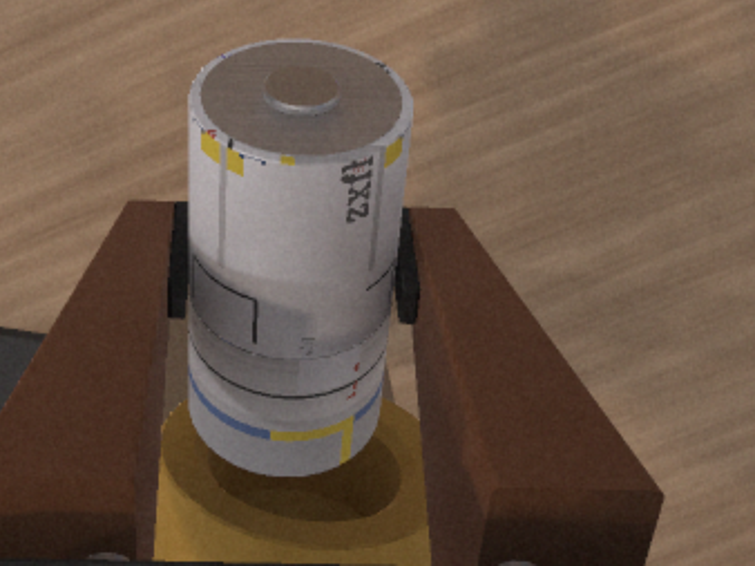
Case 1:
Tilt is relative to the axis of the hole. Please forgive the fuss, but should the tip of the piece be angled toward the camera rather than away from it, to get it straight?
Yes

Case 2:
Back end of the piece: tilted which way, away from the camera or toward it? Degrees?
Toward the camera, 17°

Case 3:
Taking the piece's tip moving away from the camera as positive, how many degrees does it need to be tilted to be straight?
-17°

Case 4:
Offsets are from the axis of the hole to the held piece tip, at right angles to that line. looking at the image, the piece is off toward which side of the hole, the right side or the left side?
the left side

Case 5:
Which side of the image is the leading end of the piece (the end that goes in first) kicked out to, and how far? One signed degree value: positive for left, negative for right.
-2°

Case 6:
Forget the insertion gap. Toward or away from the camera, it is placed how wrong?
Too much toward the camera

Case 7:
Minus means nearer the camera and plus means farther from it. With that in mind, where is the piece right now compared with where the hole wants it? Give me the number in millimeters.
-6 mm

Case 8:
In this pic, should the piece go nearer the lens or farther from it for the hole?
Farther
